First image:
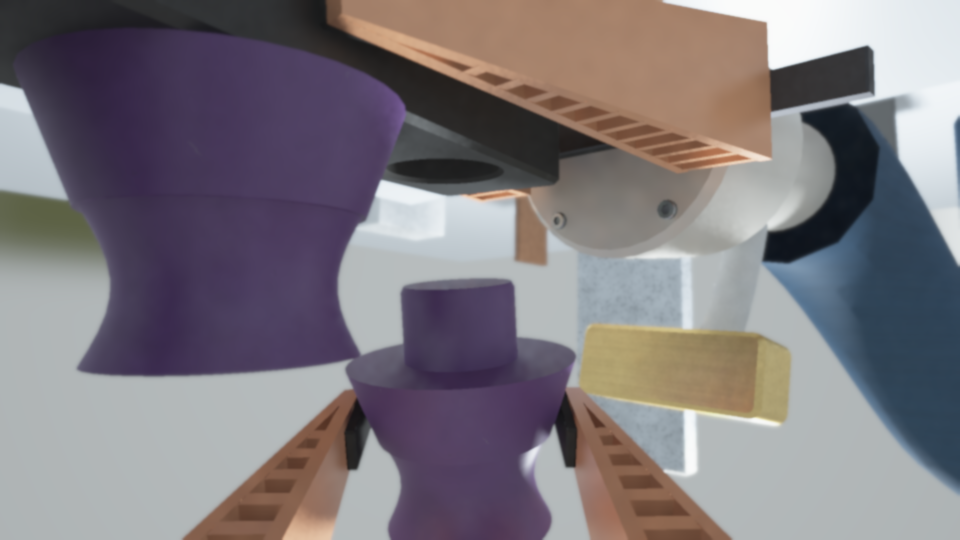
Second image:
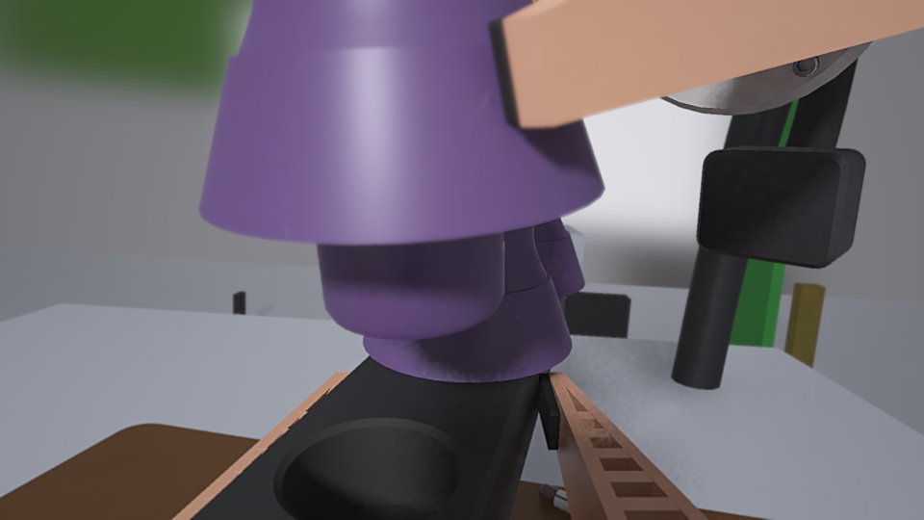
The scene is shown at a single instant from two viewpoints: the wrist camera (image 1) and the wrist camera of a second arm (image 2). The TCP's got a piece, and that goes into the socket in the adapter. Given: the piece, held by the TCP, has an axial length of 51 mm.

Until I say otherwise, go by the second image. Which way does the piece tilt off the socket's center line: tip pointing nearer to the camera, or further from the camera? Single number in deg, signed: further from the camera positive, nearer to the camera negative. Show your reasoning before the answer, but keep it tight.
If it were straight, the piece would be seen about 72° from end-on
It's seen about 66° from end-on
Its rear end leans 72 - 66 = 6° nearer to the camera, so its tip points further from the camera
So: 6
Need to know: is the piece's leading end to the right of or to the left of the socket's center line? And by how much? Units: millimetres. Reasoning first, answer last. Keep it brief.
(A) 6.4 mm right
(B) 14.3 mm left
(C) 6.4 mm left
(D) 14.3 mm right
Tip at [415, 299], socket at [372, 466]
Gap along the axis ≈ 24.7 mm
Pushed straight in, it lands at [417, 460]
Its miss has a component of 44.5 px to the right
Scale that way ≈ 6.95 px/mm
Offset = 44.5 / 6.95 = 6.4 mm
So: A
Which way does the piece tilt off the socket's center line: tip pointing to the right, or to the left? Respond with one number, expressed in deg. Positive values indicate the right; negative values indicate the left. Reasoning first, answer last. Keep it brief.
Tip at [415, 299]
30 mm back along its center line: [399, 66]
If it were straight, that would be at [414, 67]
The difference has a component of 15.3 px to the left
At about 8.35 px/mm, that's 15.3 / 8.35 = 1.8 mm
Its rear end leans asin(1.8 / 30) = 3° that way, so its tip points to the right
So: 3
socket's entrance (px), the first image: [442, 172]
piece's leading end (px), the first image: [457, 283]
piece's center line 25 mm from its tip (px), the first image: [463, 399]
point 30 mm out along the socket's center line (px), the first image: [443, 308]
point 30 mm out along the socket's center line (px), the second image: [366, 264]
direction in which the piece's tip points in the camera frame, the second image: [0.04, 0.94, 0.34]
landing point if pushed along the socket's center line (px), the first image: [456, 167]
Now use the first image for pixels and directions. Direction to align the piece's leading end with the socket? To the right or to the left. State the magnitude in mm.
3.0 mm left
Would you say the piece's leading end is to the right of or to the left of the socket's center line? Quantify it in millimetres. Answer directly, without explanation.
3.0 mm right
